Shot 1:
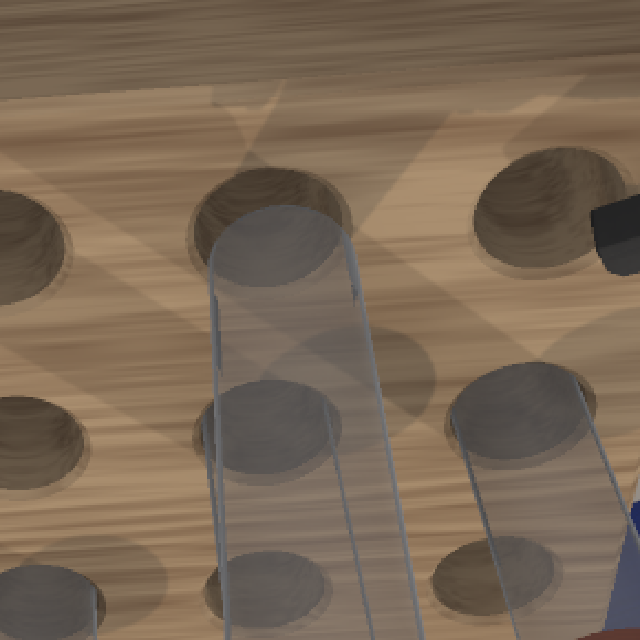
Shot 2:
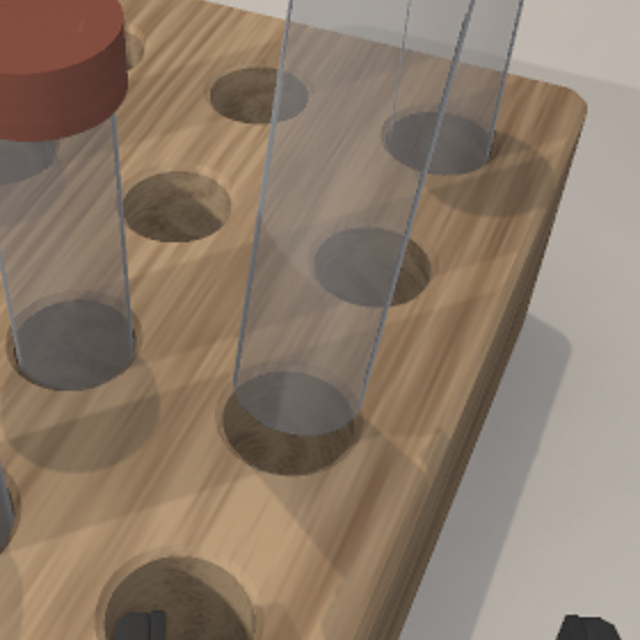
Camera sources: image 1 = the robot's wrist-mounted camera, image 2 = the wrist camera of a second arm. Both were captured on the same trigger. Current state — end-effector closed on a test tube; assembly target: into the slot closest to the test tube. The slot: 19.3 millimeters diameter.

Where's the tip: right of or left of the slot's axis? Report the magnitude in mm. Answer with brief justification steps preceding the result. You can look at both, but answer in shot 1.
Tip at [281, 263], slot at [269, 235]
Gap along the axis ≈ 7.4 mm
Pushed straight in, it lands at [274, 227]
Its miss has a component of 6.7 px right
Scale that way ≈ 7.83 px/mm
Offset = 6.7 / 7.83 = 0.9 mm
Final answer: 0.9 mm right
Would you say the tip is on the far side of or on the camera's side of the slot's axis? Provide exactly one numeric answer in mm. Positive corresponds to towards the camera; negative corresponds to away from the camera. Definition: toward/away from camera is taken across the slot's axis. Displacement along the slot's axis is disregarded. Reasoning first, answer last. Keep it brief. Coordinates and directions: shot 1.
Shot 1: tip at [281, 263], slot at [269, 235]
Shot 2: tip at [297, 389], slot at [288, 415]
Let g be the gap along the axis, d the offset away from shot 1's camera, and s the offset to the right in shot 1
s ≈ 0.9 mm
In shot 1 it looks 3.7 mm out along the axis: 0.62 g + 0.79 d = 3.7
In shot 2 it looks 0.9 mm across the axis (right is positive): -0.99 d - 0.17 s = 0.9
Solving: g = 7.3 mm, d = -1.1 mm
Final answer: 1.1
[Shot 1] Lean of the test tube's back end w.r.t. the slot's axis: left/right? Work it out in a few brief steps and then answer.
Tip at [281, 263]
50 mm back along its center line: [313, 548]
If it were straight, that would be at [341, 570]
The difference has a component of 23.9 px left
At about 10.11 px/mm, that's 23.9 / 10.11 = 2.4 mm
Its back end leans asin(2.4 / 50) = 3° that way, so its tip points right
Final answer: Left
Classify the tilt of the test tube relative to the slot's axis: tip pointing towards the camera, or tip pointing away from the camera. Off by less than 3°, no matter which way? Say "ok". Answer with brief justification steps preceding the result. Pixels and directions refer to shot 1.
Tip at [281, 263]
50 mm back along its center line: [313, 548]
If it were straight, that would be at [341, 570]
The difference has a component of 24.6 px towards the camera
At about 6.55 px/mm, that's 24.6 / 6.55 = 3.8 mm
Its back end leans asin(3.8 / 50) = 4° that way, so its tip points away from the camera
Final answer: Away
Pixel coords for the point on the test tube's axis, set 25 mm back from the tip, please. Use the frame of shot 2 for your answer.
[325, 256]
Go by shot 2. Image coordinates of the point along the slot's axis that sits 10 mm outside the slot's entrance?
[292, 371]
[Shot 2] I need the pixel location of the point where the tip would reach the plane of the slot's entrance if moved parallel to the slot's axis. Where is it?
[294, 421]
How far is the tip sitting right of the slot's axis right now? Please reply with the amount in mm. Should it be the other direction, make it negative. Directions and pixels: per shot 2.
0.9
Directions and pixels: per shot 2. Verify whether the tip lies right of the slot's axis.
Yes
